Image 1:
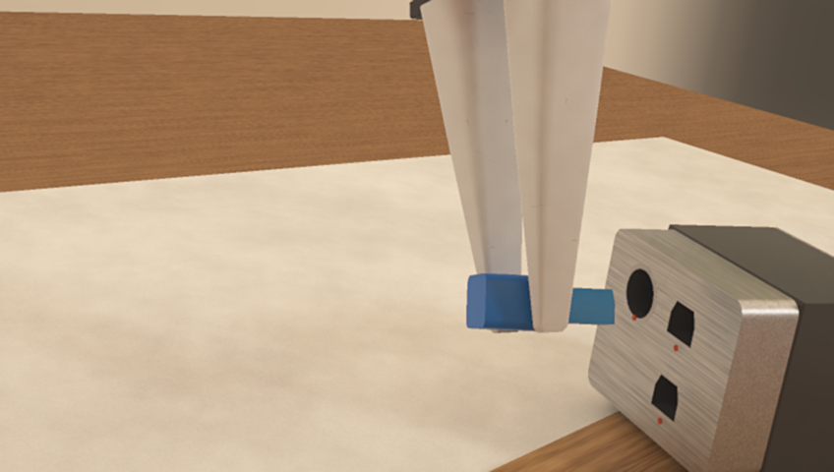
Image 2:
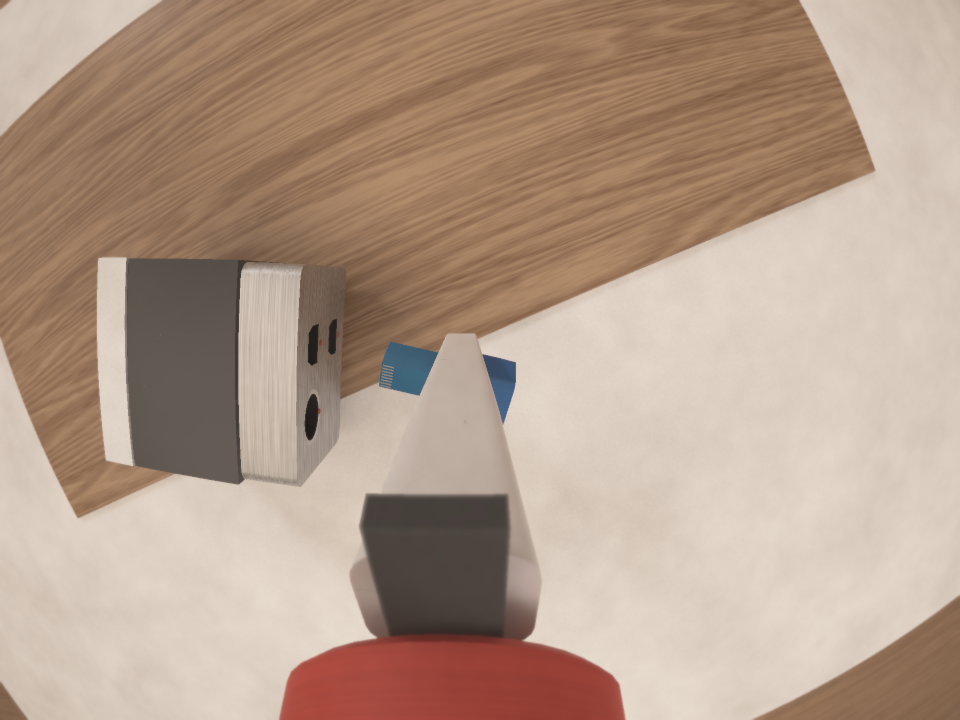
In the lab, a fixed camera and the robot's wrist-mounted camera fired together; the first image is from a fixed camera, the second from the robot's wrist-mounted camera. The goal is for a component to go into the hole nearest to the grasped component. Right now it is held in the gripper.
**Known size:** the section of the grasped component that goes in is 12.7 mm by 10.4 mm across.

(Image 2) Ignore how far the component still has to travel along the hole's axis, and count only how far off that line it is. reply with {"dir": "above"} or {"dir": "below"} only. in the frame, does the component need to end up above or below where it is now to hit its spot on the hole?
{"dir": "above"}
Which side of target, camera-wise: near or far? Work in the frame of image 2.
Near.
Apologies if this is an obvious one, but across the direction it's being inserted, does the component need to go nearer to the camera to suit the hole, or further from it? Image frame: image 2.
further
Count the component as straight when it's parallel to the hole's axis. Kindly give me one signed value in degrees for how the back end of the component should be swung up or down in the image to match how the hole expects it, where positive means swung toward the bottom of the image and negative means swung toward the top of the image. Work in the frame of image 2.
-8°
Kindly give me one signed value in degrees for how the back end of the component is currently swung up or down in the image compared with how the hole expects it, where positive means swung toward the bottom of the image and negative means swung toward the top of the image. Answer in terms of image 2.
+8°
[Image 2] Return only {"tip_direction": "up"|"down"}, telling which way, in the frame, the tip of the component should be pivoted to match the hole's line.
{"tip_direction": "down"}
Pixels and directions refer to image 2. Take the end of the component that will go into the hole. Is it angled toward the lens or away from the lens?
Toward the lens
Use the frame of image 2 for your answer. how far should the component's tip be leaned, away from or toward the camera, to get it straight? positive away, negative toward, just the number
+2°
